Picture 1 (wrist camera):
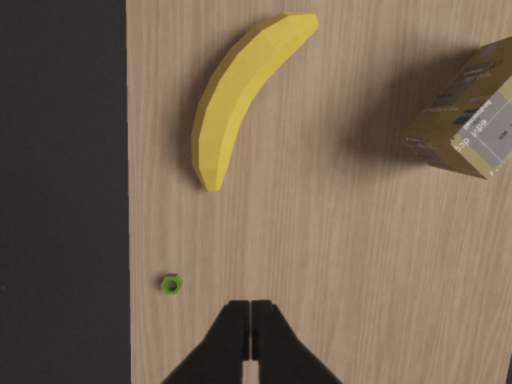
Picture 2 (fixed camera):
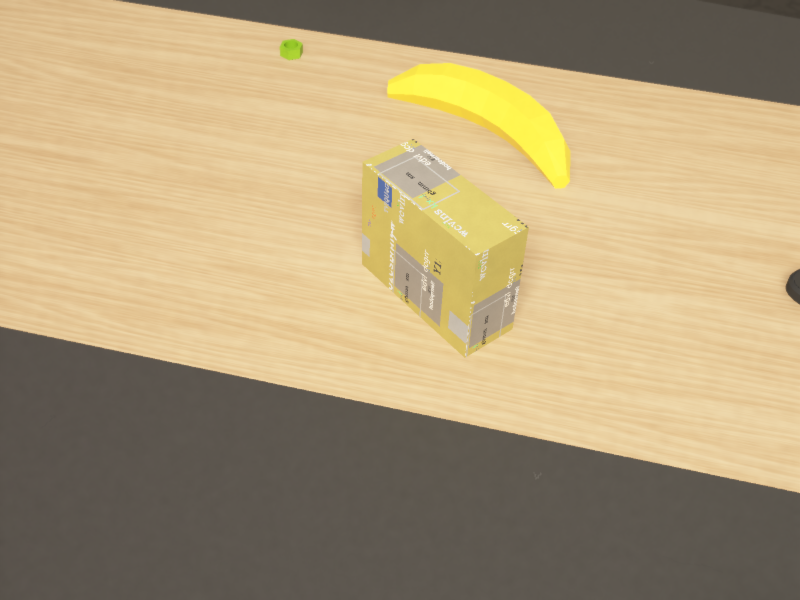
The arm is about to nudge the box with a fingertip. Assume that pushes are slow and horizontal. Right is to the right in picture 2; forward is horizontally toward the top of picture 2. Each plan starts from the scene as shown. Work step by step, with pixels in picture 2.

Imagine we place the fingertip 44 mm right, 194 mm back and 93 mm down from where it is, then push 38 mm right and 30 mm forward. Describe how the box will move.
Center of mass: [438, 247]
Path: [433, 312] to [517, 265]
Looking along the push, its line passes 34 mm right of the center of mass.
Pushing on the right turns it counterclockwise.
Answer: It slides, and turns counterclockwise by about 45° (seen from above).

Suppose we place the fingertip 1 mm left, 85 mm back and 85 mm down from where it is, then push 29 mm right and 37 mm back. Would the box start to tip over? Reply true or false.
Center of mass: [438, 247]
Path: [335, 139] to [395, 188]
The push is 44 mm up, and the edge of the base is 38 mm past the center of mass.
Tipping takes table friction over about 0.9, and most tables have less.
Answer: false
